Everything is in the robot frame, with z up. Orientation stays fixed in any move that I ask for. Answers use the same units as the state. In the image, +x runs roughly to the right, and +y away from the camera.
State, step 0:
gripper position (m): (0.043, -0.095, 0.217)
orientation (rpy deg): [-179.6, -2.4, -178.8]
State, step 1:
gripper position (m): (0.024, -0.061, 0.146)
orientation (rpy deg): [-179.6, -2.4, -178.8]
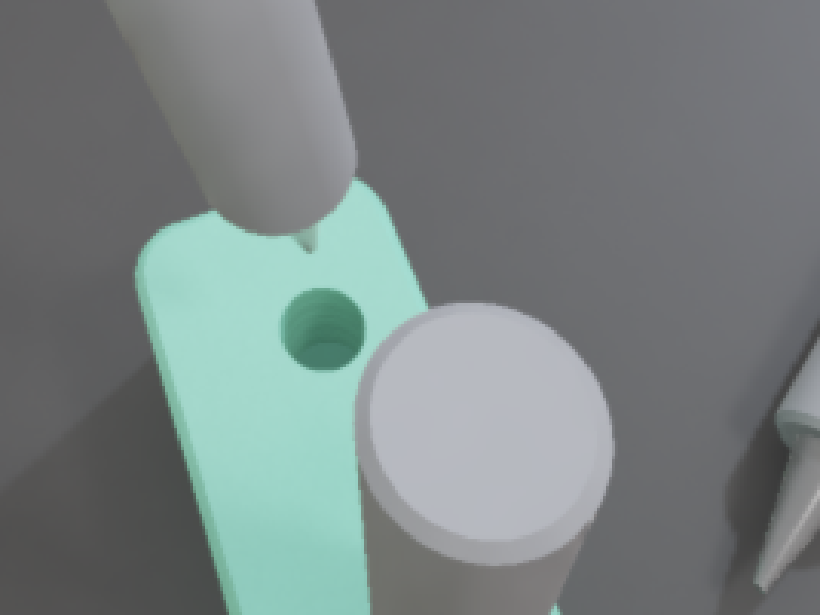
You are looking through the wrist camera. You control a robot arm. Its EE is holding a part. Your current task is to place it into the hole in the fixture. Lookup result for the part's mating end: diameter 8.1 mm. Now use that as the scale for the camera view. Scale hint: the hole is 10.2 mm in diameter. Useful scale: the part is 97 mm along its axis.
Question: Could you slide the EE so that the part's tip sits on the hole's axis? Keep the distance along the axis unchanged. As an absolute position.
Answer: (0.024, -0.059, 0.146)
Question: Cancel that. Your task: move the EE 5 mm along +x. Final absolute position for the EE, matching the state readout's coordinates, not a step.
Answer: (0.029, -0.061, 0.146)
